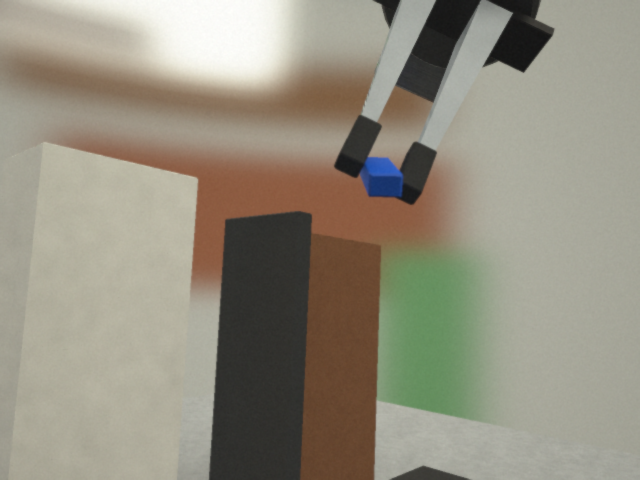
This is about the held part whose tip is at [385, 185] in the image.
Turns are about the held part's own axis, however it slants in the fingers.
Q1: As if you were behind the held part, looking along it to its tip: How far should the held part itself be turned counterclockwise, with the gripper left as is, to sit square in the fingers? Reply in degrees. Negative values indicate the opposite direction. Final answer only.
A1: 23
